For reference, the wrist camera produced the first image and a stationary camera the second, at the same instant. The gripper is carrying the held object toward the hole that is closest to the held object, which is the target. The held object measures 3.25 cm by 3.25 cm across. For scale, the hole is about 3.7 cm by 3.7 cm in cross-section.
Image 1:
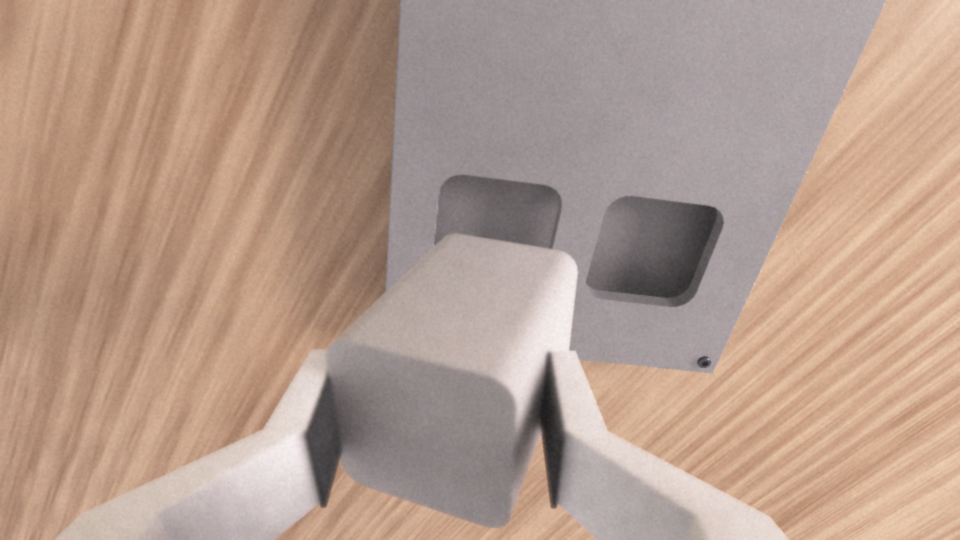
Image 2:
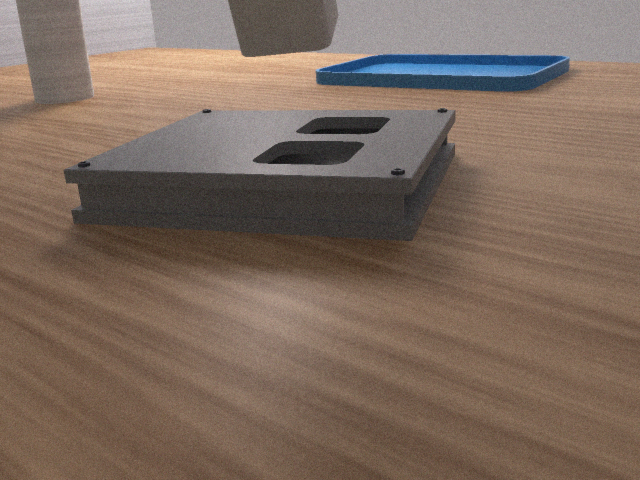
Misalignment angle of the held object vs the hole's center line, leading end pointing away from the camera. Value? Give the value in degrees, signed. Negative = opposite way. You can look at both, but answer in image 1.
5

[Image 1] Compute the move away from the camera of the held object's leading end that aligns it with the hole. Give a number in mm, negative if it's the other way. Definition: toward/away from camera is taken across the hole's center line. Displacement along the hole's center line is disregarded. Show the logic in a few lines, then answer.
Image 1: leading end at (503, 304), hole at (495, 235)
Image 2: leading end at (291, 33), hole at (309, 151)
Let g be the gap along the axis, d the offset away from image 1's camera, and s the offset to the right in image 1
s ≈ 1.3 mm
In image 1 it looks 16.2 mm out along the axis: 0.46 g + 0.89 d - 0.01 s = 16.2
In image 2 it looks 43.2 mm out along the axis: 0.97 g - 0.03 d + 0.23 s = 43.2
Solving: g = 44.1 mm, d = -4.6 mm
So: 4.6

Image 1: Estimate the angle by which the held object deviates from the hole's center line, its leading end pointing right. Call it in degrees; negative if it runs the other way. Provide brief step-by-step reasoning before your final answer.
Leading end at (503, 304)
30 mm back along its center line: (454, 382)
If it were straight, that would be at (509, 396)
The difference has a component of 54.5 px left
At about 5.35 px/mm, that's 54.5 / 5.35 = 10.2 mm
Its rear end leans asin(10.2 / 30) = 20° that way, so its leading end points right
So: 20

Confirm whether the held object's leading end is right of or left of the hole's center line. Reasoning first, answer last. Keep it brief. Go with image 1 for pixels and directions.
Leading end at (503, 304), hole at (495, 235)
Gap along the axis ≈ 44.0 mm
Pushed straight in, it lands at (498, 223)
Its miss has a component of 4.1 px right
Scale that way ≈ 3.26 px/mm
Offset = 4.1 / 3.26 = 1.3 mm
So: Right

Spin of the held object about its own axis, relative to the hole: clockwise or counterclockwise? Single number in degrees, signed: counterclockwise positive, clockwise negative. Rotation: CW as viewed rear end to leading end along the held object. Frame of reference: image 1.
7
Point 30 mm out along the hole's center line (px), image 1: (497, 288)
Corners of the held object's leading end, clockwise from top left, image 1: (438, 230), (579, 253), (565, 376), (441, 346)
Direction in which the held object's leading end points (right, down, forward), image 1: [0.35, -0.43, 0.83]
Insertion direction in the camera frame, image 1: [0.00, -0.51, 0.86]
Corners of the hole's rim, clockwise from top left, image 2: (246, 163), (281, 140), (368, 141), (343, 165)
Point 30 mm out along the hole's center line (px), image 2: (304, 72)
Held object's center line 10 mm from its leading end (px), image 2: (285, 7)
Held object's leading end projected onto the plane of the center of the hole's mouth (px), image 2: (299, 151)

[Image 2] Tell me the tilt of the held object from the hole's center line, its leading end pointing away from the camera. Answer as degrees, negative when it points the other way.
19
